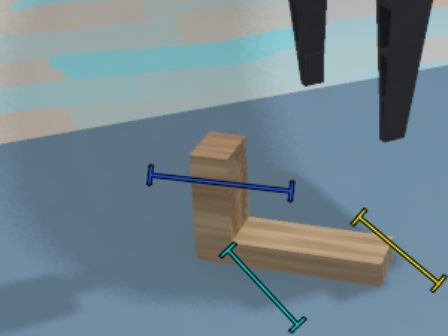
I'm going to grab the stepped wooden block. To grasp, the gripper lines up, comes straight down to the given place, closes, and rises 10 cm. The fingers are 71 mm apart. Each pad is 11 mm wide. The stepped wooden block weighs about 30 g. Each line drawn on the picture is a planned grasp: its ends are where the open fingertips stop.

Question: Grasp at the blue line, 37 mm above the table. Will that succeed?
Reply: Yes.
